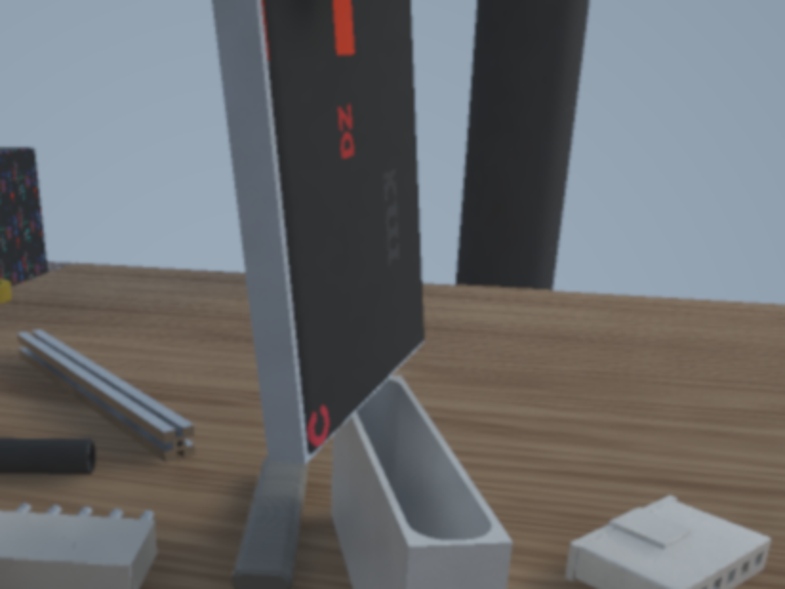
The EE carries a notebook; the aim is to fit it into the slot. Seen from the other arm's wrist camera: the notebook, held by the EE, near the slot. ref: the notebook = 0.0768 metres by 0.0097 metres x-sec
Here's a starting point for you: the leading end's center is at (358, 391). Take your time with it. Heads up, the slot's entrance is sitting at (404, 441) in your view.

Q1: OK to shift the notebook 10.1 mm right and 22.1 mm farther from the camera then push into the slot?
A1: No. That move goes the wrong way. Swing the notebook's top 6° right, pivoting on its leading end. Twist it 30° counterclockwise, as seen from its top. Shift the notebook 10.1 mm right and 22.1 mm closer to the camera. Then slide it straight in.
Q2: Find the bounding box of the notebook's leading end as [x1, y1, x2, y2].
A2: [279, 341, 417, 459]
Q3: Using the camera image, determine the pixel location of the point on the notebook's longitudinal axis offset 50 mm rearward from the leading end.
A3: (341, 158)
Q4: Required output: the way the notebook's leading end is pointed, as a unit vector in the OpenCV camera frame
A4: [0.11, 0.91, 0.40]
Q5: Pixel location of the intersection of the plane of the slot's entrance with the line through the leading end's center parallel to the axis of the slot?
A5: (358, 401)
